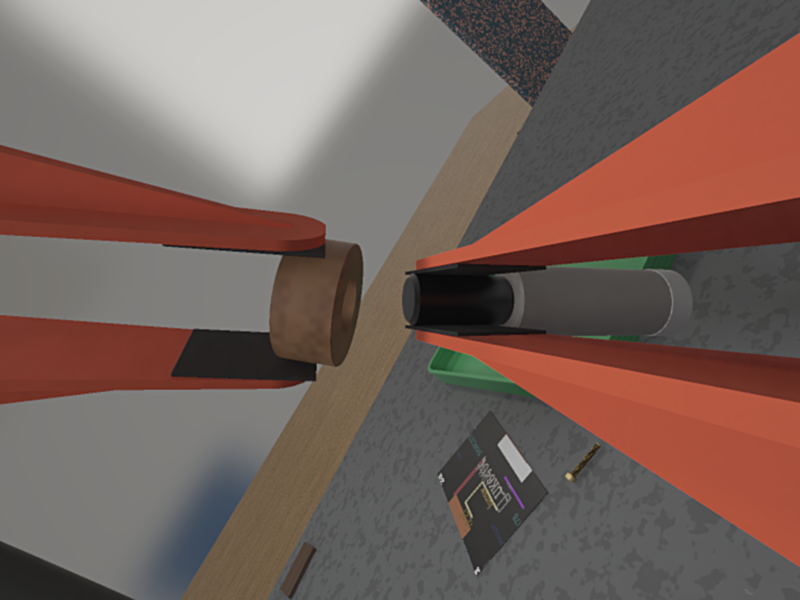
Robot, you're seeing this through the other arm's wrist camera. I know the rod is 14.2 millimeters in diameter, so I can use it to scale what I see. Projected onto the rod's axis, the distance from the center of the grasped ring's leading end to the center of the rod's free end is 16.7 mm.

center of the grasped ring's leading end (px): [349, 305]
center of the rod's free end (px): [408, 299]
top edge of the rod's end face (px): [408, 277]
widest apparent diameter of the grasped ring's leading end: 125 px
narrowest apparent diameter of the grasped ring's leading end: 25 px
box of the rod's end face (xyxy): [402, 277, 414, 321]
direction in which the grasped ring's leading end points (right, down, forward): [0.98, 0.16, -0.10]
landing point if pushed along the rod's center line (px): [411, 306]
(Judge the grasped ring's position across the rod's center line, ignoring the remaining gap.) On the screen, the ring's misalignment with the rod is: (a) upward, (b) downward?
(b) downward
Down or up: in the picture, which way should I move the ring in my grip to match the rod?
up
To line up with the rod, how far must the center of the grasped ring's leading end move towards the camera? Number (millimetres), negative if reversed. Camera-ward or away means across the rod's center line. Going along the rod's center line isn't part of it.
-3.3
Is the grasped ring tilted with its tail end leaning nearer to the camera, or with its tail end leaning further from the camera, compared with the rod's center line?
further
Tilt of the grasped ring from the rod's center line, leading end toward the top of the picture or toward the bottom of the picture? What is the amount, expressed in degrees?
8 degrees down
